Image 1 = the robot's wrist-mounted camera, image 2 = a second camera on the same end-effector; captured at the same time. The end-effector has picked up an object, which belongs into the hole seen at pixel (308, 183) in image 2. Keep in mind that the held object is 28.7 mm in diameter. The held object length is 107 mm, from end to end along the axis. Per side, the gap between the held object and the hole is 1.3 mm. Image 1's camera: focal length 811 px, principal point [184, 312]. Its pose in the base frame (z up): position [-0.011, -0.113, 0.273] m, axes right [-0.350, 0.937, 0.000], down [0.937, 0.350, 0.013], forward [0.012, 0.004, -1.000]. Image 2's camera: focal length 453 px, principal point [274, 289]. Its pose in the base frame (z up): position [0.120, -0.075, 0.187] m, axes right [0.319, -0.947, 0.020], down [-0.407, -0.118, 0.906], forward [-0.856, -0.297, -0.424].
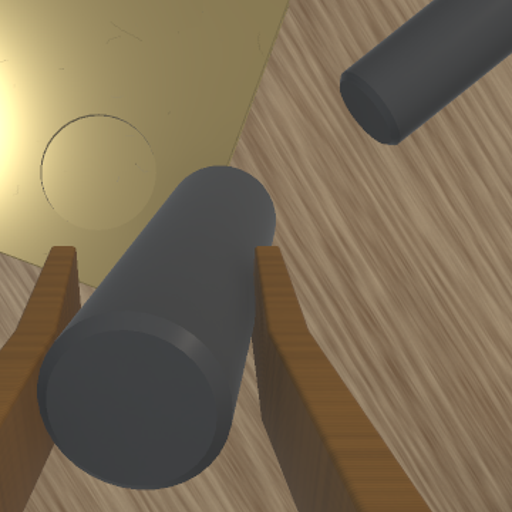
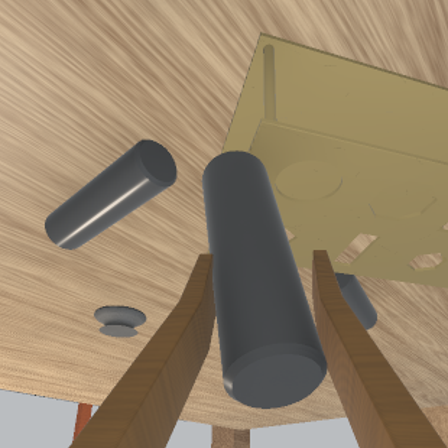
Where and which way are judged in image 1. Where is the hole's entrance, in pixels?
[98, 172]

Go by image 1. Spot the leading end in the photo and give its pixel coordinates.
[221, 218]

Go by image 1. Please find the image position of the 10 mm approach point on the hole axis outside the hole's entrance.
[94, 165]

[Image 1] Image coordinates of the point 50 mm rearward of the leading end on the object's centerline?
[192, 279]

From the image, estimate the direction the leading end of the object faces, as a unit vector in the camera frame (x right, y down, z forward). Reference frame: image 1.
[0.16, -0.36, 0.92]

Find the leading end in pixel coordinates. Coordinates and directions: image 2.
[234, 179]

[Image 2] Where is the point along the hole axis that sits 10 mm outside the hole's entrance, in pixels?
[309, 200]

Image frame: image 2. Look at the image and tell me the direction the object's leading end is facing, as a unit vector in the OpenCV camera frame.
[-0.17, -0.68, 0.71]

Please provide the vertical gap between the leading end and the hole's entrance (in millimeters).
7 mm

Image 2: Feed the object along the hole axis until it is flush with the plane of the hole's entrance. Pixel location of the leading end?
[235, 167]

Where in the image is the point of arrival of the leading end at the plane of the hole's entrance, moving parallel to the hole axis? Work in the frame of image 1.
[220, 221]

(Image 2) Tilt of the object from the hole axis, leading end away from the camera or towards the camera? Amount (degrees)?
Away, 21 degrees

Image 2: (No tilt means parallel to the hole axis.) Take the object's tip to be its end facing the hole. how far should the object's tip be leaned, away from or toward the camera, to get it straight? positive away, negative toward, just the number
-21°

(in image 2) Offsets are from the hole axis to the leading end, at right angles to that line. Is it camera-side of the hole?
Yes.

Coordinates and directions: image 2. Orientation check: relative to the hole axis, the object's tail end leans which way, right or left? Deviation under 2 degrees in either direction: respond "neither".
Right
